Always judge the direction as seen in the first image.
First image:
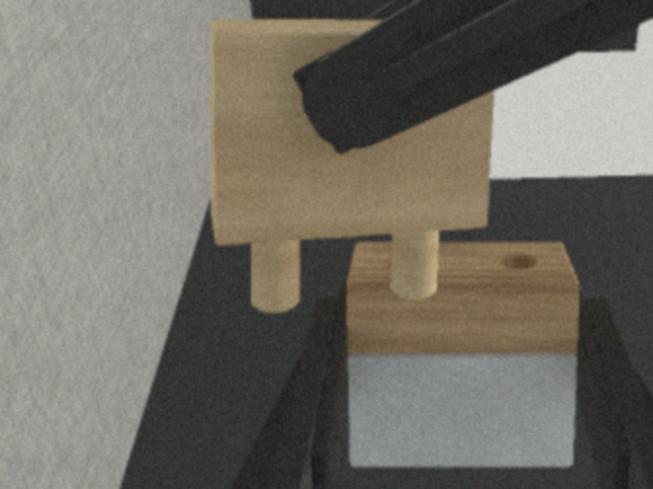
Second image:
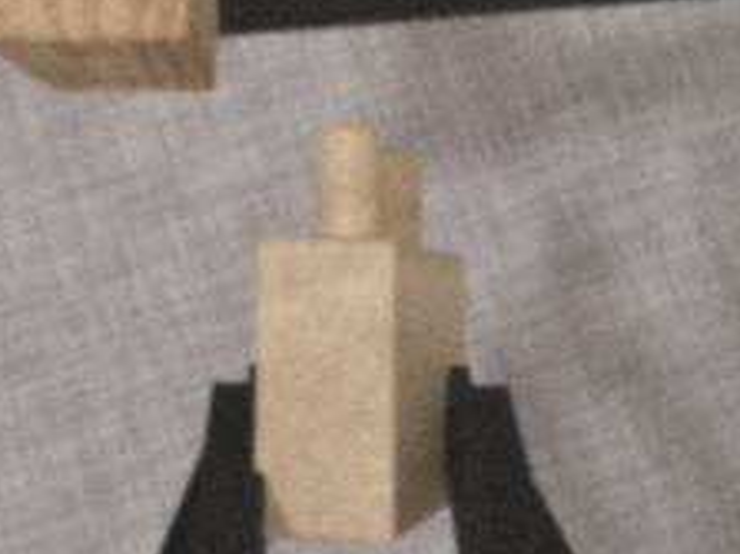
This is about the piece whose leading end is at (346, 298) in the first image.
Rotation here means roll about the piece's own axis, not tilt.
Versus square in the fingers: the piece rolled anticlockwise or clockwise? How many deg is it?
17° anticlockwise
